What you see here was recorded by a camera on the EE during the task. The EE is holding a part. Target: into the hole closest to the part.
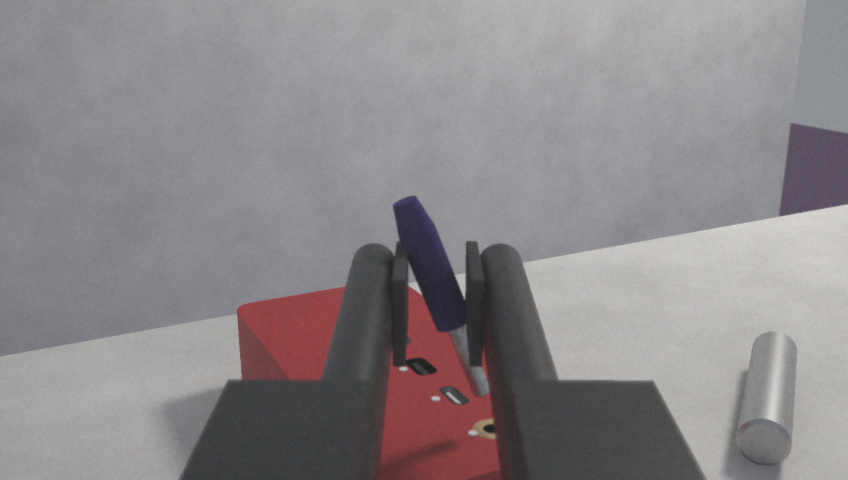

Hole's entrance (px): (492, 428)
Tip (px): (482, 394)
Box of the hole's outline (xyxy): [482, 424, 501, 433]
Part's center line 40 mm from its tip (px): (416, 229)
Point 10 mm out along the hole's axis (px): (493, 388)
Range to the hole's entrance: 19.5 cm
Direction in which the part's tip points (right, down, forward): [0.36, 0.89, 0.28]
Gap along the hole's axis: 8.5 mm
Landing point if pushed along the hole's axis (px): (481, 428)
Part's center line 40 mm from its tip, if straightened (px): (486, 217)
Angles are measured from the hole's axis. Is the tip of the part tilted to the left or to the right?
The tip is tilted to the right.
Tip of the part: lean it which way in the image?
Left
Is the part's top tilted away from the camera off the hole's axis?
No
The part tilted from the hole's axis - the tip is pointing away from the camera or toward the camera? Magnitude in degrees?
Away, 2°
